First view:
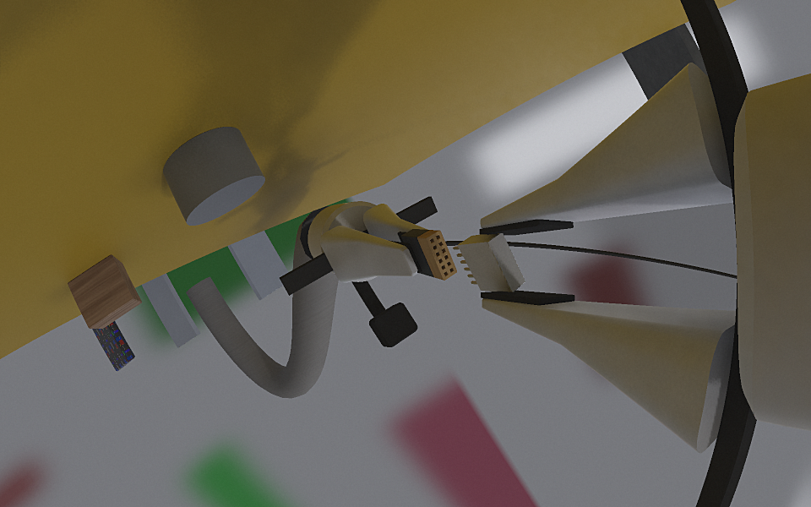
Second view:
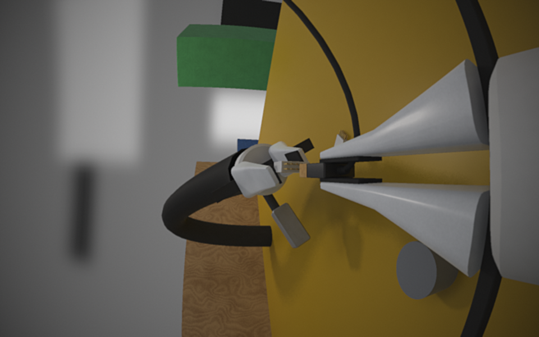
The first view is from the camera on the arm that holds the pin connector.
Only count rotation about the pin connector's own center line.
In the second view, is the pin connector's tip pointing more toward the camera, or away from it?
toward
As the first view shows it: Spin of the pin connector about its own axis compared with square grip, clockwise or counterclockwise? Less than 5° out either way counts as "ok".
counterclockwise
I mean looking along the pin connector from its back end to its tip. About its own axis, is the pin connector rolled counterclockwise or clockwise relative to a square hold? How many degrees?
30° counterclockwise
